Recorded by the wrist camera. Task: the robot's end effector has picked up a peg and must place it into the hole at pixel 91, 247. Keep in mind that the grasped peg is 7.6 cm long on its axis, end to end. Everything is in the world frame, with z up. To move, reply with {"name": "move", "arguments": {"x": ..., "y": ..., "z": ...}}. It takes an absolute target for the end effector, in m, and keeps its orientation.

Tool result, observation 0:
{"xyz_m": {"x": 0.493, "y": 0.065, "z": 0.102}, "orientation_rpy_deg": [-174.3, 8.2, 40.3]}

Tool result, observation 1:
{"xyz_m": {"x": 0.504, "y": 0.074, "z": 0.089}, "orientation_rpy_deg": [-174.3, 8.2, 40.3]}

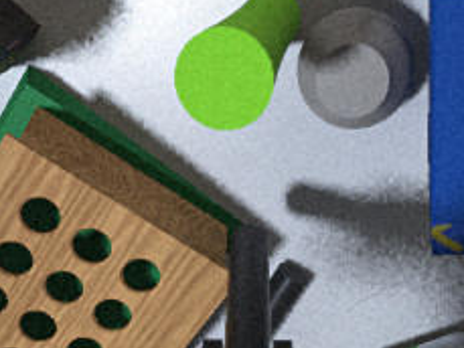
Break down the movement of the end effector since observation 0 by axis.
{"x": 0.011, "y": 0.009, "z": -0.013}
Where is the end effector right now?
{"x": 0.504, "y": 0.074, "z": 0.089}
